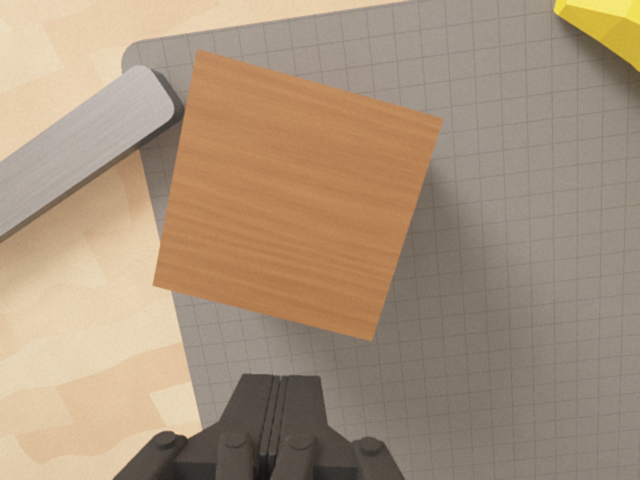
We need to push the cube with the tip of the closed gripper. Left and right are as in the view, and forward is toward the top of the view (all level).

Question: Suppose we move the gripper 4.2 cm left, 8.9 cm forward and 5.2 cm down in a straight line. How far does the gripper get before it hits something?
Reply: About 1.9 cm
